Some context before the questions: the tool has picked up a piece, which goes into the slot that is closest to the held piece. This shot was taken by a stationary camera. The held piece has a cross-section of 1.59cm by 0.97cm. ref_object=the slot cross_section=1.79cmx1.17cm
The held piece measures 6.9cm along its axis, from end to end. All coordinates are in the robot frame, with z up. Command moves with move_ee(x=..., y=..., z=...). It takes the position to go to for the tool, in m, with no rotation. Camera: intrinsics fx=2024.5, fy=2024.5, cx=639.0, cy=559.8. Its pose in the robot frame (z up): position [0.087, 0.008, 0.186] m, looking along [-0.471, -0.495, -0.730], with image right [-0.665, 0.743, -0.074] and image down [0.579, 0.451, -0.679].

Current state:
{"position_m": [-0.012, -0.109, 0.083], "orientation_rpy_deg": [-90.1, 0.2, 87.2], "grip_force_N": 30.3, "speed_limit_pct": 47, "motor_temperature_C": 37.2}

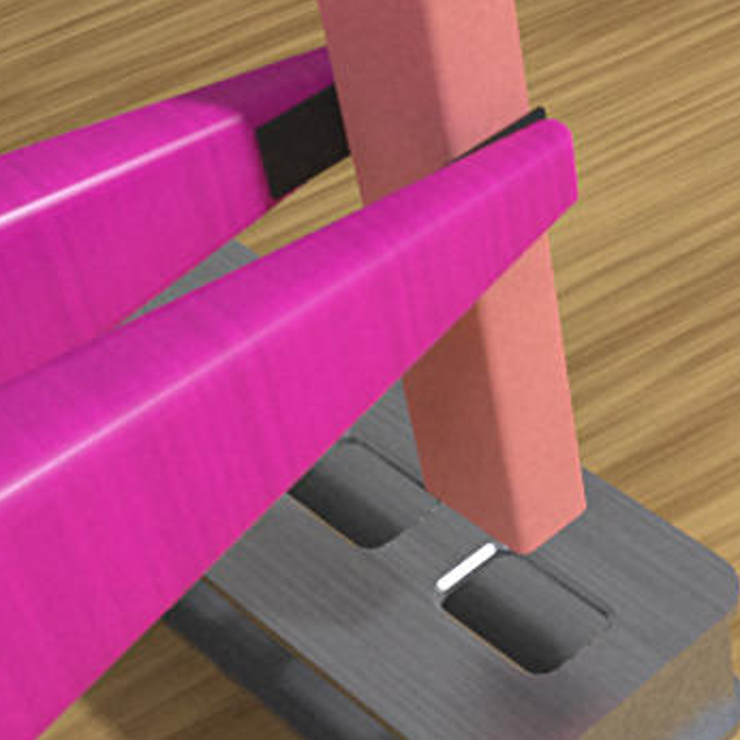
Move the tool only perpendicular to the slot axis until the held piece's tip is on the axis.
move_ee(x=-0.012, y=-0.109, z=0.083)

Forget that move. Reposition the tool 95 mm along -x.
move_ee(x=-0.107, y=-0.109, z=0.083)
